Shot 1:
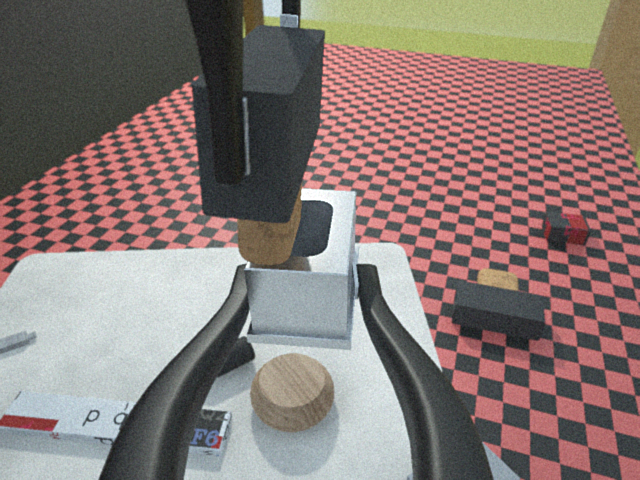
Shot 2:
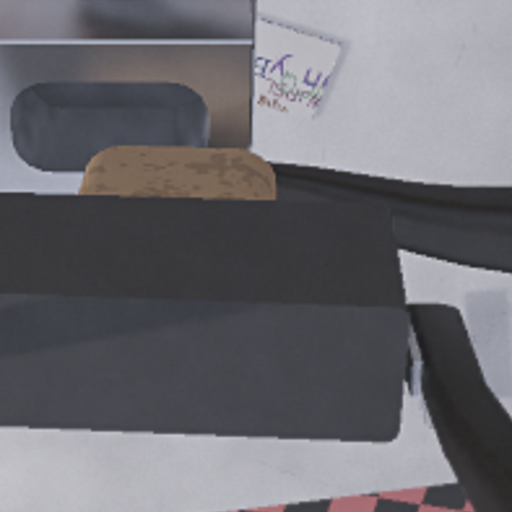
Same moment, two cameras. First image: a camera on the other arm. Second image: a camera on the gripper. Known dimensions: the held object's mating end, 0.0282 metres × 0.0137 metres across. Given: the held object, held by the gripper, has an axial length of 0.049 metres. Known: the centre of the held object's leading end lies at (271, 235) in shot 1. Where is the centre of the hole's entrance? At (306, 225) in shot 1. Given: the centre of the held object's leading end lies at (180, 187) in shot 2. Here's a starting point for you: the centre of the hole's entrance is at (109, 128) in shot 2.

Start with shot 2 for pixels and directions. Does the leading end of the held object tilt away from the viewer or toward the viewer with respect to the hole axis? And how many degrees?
4 deg away
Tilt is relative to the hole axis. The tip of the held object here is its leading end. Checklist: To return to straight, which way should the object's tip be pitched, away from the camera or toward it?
The tip should be pitched 4° toward the camera.
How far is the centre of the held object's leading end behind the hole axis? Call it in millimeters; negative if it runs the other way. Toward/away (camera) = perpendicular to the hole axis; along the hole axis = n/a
7.2
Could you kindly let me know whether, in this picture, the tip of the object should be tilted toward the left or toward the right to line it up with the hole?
The tip should be tilted toward the left.
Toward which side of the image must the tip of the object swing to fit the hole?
Left
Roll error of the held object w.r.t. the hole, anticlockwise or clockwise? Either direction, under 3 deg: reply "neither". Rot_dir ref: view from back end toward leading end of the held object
neither
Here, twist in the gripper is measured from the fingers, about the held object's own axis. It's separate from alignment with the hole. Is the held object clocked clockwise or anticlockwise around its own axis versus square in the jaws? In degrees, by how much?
0 deg
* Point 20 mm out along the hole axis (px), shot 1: (303, 165)
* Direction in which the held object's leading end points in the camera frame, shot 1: [-0.05, 0.83, 0.55]
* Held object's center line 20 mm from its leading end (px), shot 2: (170, 250)
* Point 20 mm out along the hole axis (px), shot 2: (101, 194)
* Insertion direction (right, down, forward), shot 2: [0.00, -0.51, 0.86]
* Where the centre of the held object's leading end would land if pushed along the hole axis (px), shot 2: (180, 176)
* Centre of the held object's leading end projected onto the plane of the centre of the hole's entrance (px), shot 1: (272, 245)
